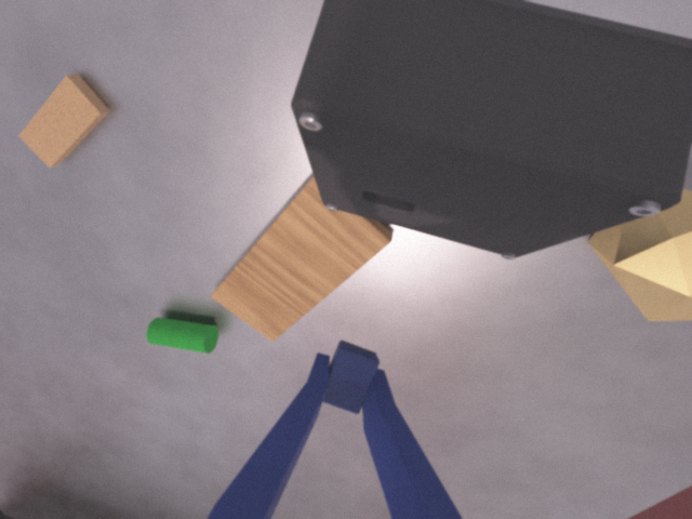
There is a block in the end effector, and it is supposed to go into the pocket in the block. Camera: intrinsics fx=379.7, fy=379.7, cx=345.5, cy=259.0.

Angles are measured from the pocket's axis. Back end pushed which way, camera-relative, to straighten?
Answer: Toward the camera.
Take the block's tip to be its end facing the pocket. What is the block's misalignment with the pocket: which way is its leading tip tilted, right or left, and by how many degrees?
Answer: Right, 6 degrees
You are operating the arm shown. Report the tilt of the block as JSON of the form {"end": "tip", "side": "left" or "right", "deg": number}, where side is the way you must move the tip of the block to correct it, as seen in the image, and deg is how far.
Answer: {"end": "tip", "side": "left", "deg": 6}
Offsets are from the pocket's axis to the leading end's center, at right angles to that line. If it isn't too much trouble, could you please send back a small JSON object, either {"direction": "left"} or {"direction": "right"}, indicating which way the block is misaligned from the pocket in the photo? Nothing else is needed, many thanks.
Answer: {"direction": "right"}
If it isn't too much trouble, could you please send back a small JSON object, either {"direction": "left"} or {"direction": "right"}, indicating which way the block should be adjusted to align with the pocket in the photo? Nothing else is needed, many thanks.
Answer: {"direction": "left"}
